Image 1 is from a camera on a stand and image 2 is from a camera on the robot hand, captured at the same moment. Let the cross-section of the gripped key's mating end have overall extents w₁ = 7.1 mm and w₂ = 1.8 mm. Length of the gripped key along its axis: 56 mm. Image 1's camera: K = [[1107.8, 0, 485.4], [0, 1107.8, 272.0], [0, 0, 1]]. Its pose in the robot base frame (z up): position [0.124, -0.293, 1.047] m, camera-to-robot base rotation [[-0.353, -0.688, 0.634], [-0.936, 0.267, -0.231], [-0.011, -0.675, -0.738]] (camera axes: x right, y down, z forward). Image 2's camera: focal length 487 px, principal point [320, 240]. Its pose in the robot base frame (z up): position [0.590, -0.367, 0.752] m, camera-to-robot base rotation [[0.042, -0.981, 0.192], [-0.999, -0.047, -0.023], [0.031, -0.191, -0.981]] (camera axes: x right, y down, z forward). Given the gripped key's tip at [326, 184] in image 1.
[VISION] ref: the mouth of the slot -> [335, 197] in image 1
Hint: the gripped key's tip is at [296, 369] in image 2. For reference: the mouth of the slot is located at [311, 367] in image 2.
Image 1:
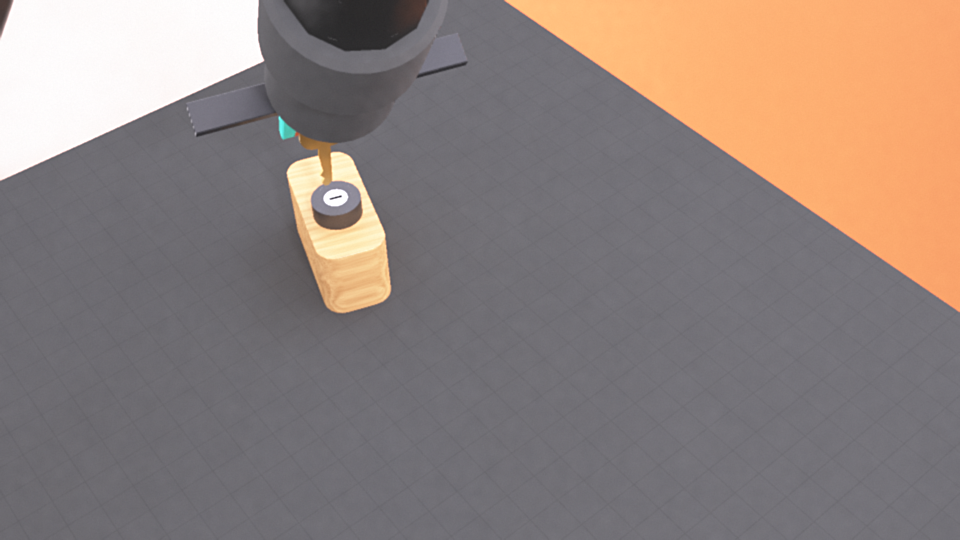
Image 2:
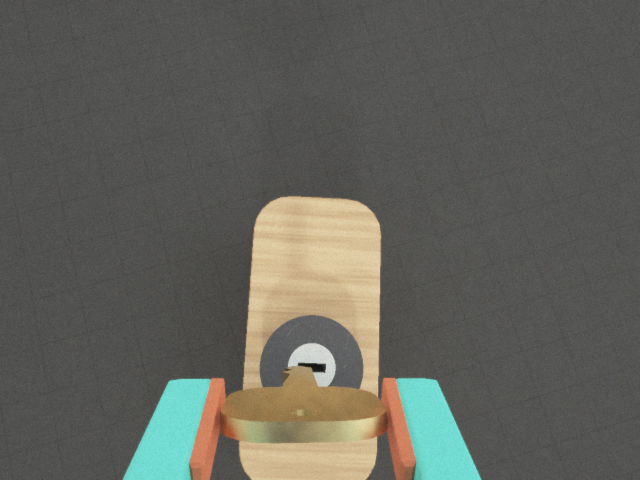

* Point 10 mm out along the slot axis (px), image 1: [333, 184]
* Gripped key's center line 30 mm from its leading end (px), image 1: [323, 145]
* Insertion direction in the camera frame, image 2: [-0.03, 0.19, 0.98]
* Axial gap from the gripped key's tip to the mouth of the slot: 11.7 mm
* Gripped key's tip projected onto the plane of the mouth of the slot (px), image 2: [296, 366]
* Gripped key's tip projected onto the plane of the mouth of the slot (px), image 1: [328, 199]
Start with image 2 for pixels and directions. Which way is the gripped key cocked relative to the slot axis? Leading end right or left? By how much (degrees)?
Left, 3°
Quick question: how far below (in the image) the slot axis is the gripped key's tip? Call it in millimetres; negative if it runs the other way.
-0.2
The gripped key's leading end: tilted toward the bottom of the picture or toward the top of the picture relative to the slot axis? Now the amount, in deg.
Up, 5°
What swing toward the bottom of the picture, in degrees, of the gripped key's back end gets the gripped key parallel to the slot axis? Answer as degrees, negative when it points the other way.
-5
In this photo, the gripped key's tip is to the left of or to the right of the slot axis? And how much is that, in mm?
Left, 4.0 mm
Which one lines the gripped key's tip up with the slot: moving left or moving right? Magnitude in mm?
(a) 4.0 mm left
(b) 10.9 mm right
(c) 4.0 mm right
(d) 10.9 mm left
c
